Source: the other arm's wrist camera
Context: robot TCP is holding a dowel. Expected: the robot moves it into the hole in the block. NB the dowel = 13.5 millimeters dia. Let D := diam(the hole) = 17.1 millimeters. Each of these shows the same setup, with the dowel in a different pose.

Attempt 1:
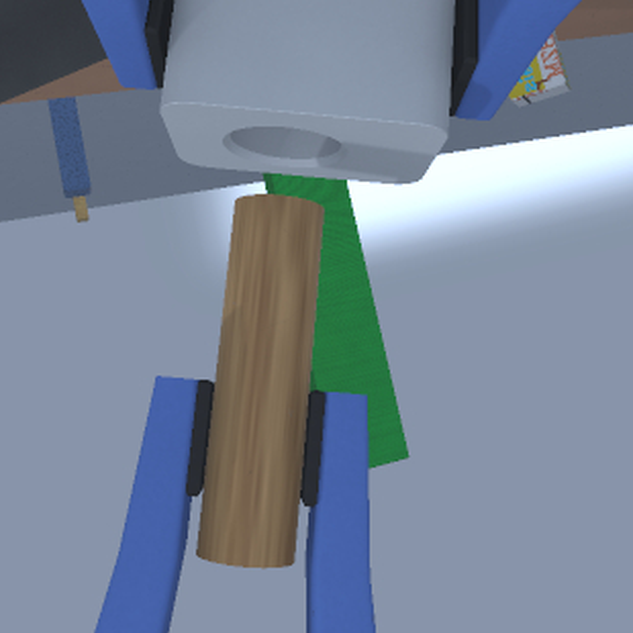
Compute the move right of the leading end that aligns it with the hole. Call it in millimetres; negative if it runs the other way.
0.0
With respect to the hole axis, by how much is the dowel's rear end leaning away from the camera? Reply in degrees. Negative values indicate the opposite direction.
0

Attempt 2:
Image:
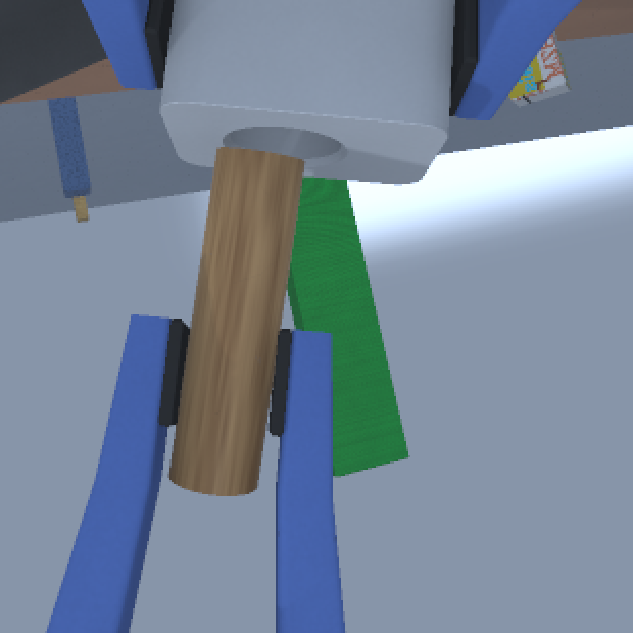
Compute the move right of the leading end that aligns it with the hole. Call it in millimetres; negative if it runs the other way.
3.5
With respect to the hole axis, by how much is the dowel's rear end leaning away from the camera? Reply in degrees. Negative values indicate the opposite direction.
12

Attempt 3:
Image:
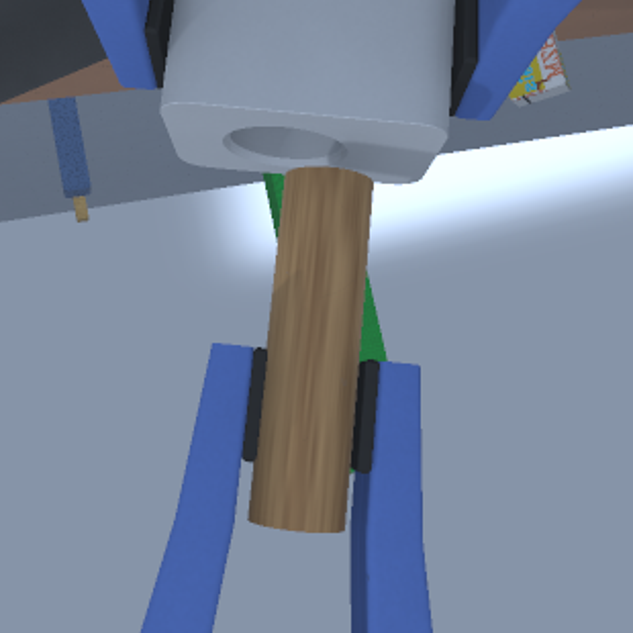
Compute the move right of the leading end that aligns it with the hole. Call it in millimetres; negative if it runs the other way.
-7.1
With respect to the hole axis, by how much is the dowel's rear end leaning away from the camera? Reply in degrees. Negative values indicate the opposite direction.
0

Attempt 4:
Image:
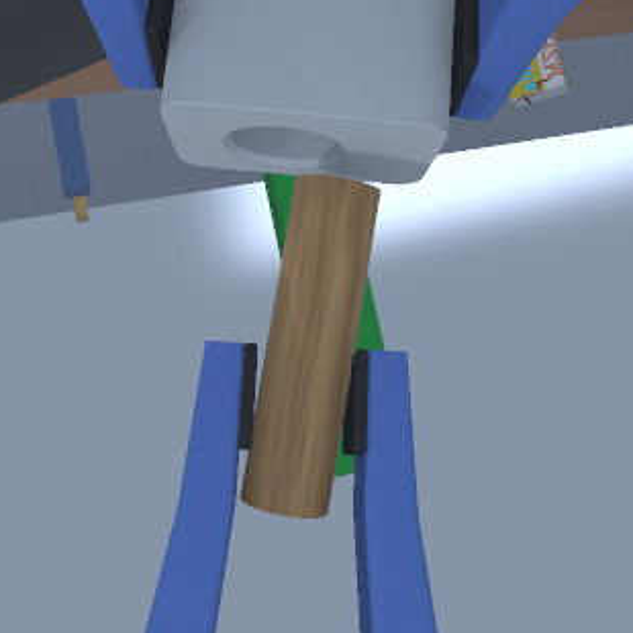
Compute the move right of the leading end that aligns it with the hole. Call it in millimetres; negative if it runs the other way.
-8.7
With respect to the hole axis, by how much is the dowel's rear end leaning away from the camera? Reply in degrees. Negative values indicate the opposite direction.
7

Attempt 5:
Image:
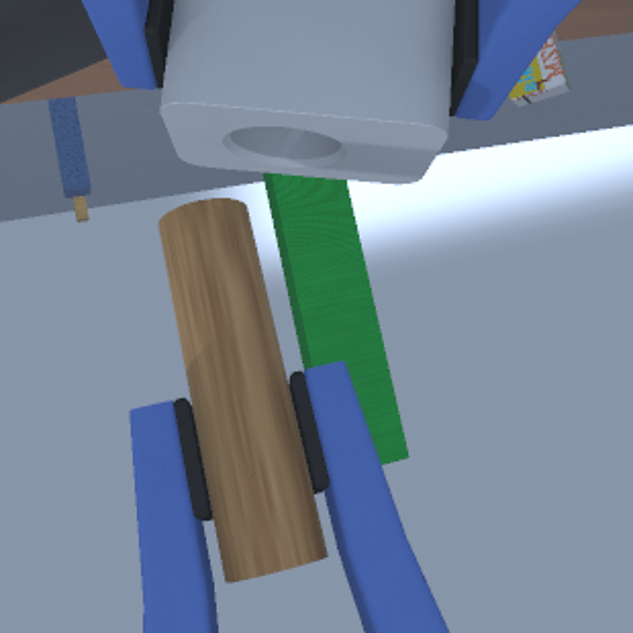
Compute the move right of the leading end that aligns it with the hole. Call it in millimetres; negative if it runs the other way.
11.1
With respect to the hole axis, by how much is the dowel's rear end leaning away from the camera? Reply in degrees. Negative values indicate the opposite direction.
-10

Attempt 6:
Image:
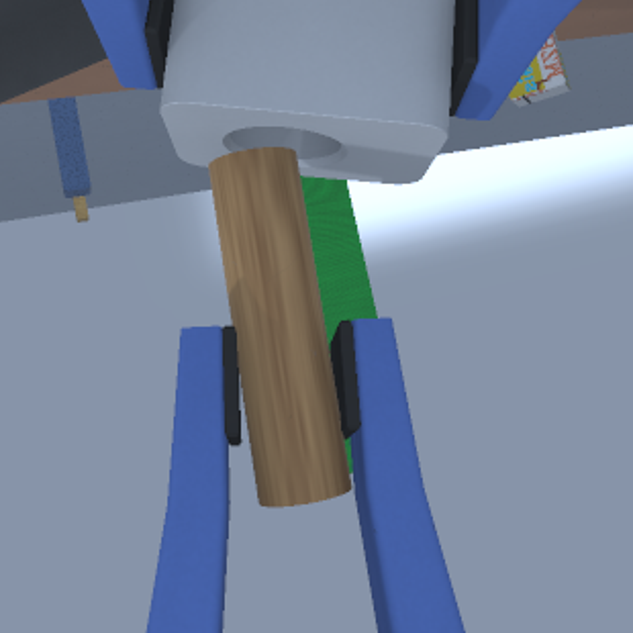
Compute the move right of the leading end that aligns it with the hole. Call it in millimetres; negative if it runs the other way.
4.8
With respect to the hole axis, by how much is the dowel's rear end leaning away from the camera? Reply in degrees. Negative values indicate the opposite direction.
3
